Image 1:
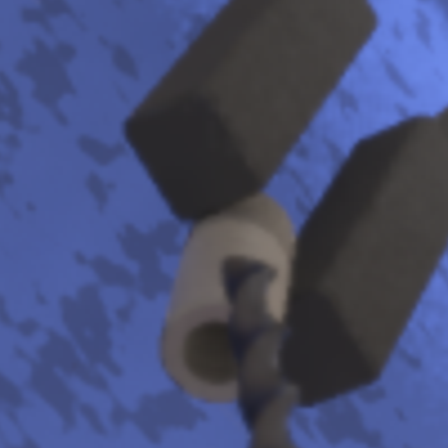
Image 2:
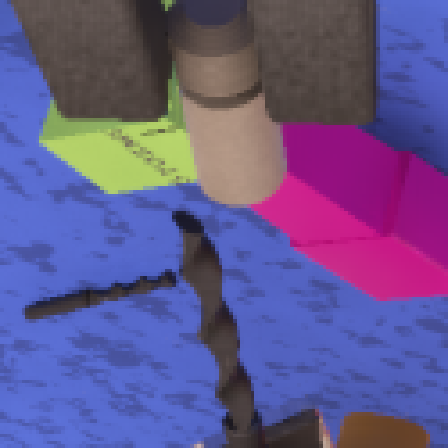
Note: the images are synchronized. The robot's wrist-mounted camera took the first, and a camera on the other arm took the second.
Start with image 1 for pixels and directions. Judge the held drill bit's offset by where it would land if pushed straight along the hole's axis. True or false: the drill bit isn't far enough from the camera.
True
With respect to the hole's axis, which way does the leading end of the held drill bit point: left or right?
Left
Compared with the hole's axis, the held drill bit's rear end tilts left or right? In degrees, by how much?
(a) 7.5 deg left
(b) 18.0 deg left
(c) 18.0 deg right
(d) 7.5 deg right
d
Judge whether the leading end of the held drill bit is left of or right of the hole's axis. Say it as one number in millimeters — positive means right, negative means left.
1
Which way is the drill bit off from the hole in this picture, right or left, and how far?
Right, 1 mm
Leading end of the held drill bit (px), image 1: [248, 269]
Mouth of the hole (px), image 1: [217, 353]
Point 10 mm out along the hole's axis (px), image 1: [203, 414]
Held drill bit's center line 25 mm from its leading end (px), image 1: [274, 426]
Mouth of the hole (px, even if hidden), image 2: [241, 171]
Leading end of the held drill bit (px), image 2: [187, 222]
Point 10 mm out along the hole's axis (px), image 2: [252, 230]
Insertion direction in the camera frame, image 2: [0.00, -0.60, -0.80]
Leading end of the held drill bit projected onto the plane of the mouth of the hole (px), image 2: [187, 220]
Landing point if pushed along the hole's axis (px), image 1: [249, 267]
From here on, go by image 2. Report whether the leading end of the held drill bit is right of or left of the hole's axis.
Left
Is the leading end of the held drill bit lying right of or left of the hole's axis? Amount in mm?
Left, 6 mm
